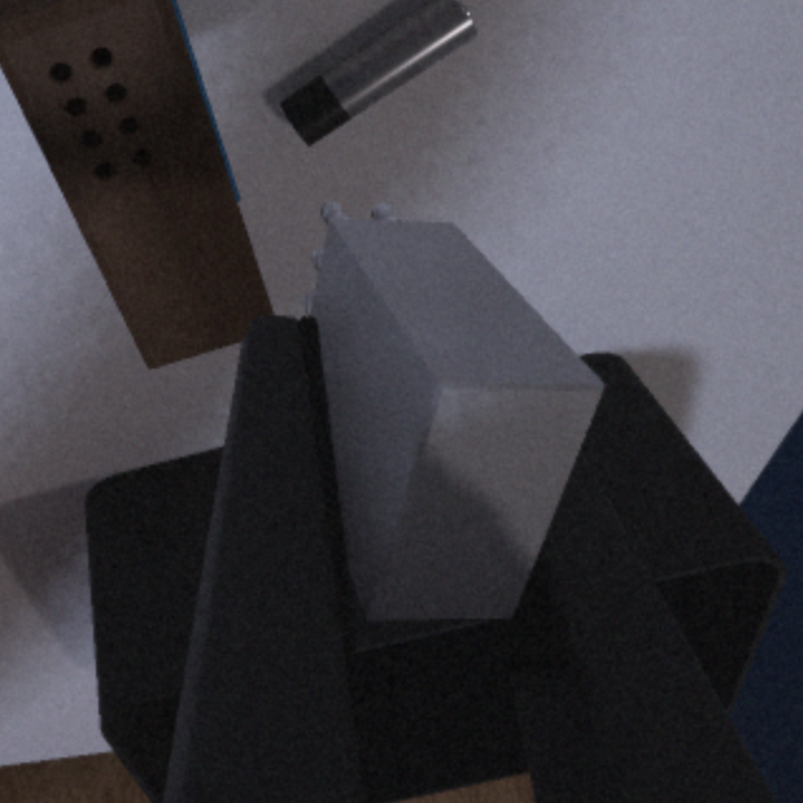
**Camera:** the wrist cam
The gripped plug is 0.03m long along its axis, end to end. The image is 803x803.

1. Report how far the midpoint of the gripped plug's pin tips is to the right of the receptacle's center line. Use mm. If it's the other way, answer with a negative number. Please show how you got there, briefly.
Tip at [340, 279], receptacle at [103, 118]
Gap along the axis ≈ 27.2 mm
Pushed straight in, it lands at [273, 133]
Its miss has a component of 157.4 px to the right
Scale that way ≈ 8.08 px/mm
Offset = 157.4 / 8.08 = 19.5 mm
Answer: 19.5
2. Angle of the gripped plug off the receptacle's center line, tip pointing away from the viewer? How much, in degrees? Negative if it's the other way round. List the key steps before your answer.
Tip at [340, 279]
20 mm back along its center line: [422, 415]
If it were straight, that would be at [419, 448]
The difference has a component of 27.0 px toward the viewer
At about 7.45 px/mm, that's 27.0 / 7.45 = 3.6 mm
Its rear end leans asin(3.6 / 20) = 10° that way, so its tip points away from the viewer
Answer: 10
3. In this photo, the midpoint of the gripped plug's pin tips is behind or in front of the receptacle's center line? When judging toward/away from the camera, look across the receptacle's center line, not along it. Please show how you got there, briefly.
Tip at [340, 279], receptacle at [103, 118]
Gap along the axis ≈ 27.2 mm
Pushed straight in, it lands at [273, 133]
Its miss has a component of 66.4 px away from the viewer
Scale that way ≈ 6.71 px/mm
Offset = 66.4 / 6.71 = 9.9 mm
Answer: Behind
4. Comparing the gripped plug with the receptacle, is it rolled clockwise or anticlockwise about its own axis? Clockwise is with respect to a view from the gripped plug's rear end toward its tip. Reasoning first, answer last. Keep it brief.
Across its tip, its midline runs from [307, 278] to [373, 280]
Matched to the receptacle, that would run from [308, 290] to [373, 268]
So it's rolled about 25° clockwise
Answer: Clockwise
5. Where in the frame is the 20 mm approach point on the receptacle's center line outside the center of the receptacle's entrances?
[119, 219]
